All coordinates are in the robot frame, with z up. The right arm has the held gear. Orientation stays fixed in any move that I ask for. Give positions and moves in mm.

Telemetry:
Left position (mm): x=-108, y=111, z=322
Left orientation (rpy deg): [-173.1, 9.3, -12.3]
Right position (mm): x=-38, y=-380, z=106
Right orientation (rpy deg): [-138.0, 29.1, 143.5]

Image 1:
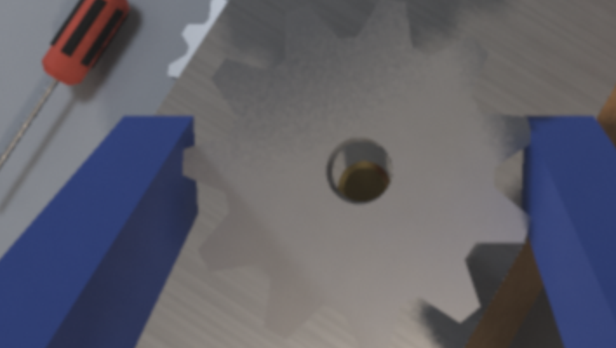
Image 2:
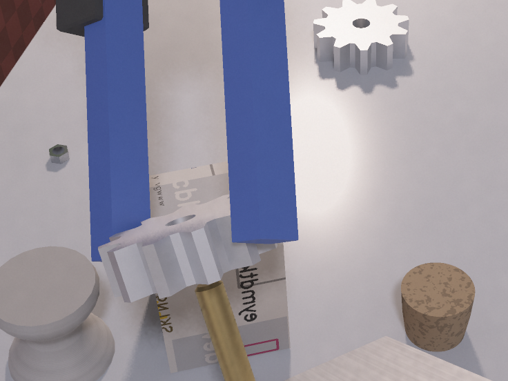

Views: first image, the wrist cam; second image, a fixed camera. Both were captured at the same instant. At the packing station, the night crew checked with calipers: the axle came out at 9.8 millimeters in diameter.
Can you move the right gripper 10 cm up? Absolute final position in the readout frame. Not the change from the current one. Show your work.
Now at x=-38, y=-380, z=106
Move by x=0, y=0, z=100
x: -38 + 0 = -38
y: -380 + 0 = -380
z: 106 + 100 = 206
Final answer: x=-38, y=-380, z=206
